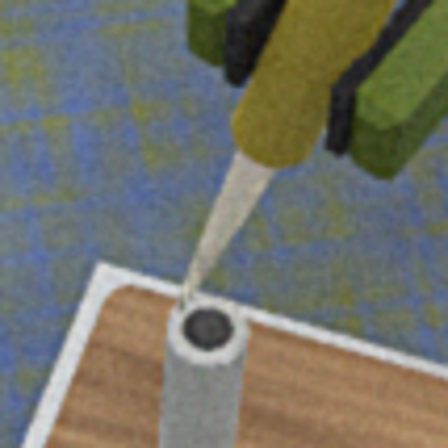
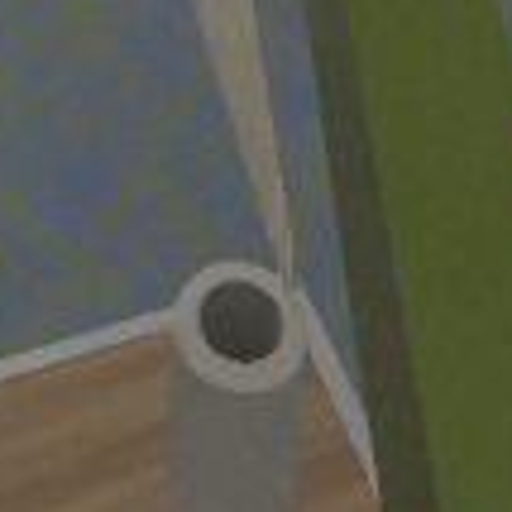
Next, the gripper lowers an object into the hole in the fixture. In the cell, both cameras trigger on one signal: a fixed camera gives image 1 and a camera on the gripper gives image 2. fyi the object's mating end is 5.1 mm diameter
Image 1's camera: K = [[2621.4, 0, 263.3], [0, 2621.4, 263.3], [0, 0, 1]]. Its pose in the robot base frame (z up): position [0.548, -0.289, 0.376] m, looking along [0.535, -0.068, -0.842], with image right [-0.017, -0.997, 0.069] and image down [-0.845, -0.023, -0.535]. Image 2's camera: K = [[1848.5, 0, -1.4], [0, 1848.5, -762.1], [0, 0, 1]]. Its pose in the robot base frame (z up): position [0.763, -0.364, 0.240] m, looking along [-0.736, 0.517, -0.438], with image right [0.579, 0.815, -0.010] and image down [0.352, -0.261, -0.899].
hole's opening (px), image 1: (208, 328)
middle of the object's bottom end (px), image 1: (178, 308)
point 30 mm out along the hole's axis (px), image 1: (222, 183)
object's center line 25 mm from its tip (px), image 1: (227, 216)
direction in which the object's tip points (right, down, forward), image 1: [-0.24, 0.41, 0.88]
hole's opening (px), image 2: (240, 320)
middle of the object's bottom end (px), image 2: (292, 287)
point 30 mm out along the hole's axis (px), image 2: (262, 13)
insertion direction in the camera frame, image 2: [0.01, 0.90, 0.44]
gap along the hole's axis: 2.1 mm
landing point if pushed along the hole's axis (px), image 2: (290, 307)
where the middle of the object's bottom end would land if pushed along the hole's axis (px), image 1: (177, 318)

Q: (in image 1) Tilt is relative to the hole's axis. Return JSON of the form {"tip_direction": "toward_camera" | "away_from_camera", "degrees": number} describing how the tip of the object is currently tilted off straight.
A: {"tip_direction": "away_from_camera", "degrees": 7}

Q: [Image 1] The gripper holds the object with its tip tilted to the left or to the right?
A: The tip is tilted to the left.

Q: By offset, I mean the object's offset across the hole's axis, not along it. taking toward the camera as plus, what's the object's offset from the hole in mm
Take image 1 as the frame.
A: -1.0 mm

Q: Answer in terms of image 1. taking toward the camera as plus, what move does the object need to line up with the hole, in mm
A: +1.0 mm

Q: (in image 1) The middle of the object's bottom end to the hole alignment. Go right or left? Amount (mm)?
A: 3.6 mm right

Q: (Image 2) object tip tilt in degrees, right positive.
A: 12

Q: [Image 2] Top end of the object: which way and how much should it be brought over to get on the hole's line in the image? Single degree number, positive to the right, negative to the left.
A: 12°
